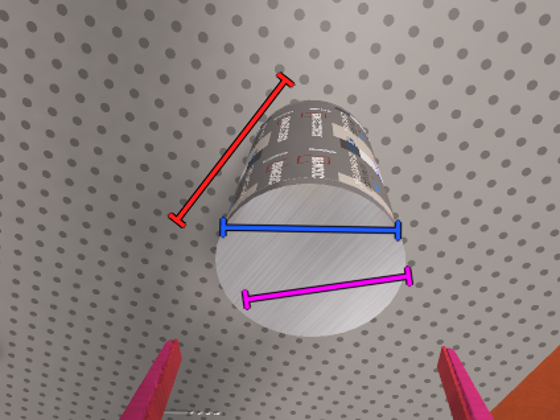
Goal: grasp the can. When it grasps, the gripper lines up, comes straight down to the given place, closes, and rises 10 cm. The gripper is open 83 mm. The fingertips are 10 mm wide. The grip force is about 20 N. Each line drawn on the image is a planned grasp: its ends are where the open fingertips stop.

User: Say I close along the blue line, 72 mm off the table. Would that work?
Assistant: Yes.
